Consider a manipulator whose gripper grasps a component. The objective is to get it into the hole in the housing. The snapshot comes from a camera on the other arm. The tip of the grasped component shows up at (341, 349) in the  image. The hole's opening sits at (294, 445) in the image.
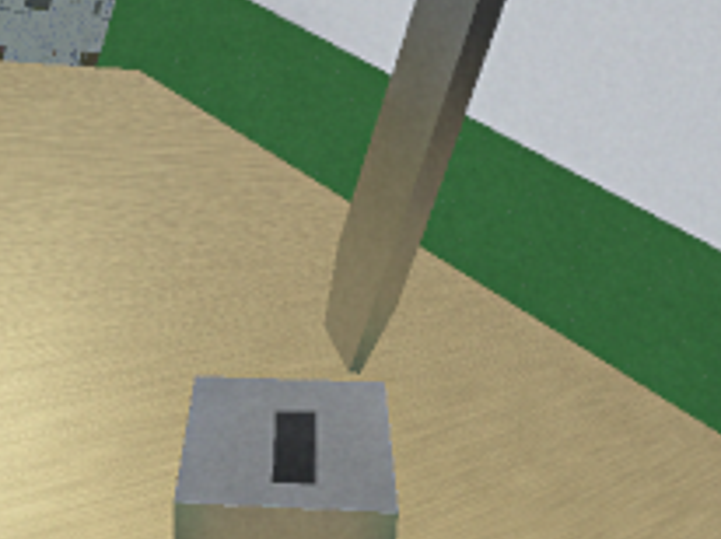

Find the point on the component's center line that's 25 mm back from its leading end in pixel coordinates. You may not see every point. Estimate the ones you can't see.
(426, 94)

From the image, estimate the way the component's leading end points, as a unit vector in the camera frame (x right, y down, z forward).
[-0.21, 0.84, 0.50]

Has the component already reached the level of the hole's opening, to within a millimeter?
no

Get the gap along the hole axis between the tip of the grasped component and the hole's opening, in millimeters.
11 mm

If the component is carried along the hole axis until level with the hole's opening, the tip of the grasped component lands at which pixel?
(335, 447)

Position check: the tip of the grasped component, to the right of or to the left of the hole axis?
right

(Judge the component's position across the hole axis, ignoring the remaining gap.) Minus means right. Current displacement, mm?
-4 mm

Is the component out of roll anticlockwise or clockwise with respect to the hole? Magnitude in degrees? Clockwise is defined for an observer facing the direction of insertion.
anticlockwise, 16°

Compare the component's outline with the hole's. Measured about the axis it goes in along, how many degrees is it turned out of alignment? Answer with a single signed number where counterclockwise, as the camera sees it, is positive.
+16 degrees

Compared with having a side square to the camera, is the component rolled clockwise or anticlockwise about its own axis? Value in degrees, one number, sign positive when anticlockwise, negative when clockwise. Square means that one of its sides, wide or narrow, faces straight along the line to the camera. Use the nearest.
25
